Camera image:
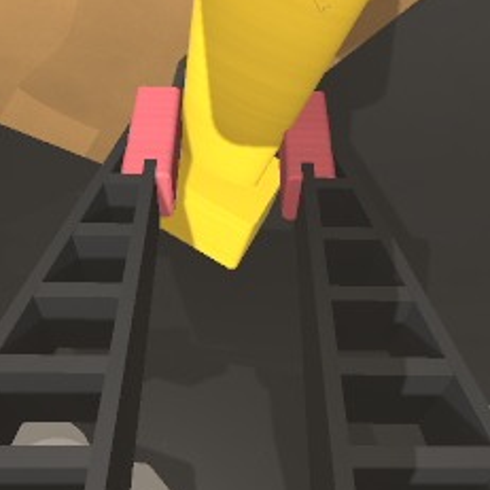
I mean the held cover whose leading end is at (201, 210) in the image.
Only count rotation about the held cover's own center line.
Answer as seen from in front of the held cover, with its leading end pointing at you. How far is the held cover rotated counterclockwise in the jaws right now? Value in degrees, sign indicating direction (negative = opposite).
27

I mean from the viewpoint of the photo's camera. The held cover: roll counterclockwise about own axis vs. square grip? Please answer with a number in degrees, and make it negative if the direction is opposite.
-27
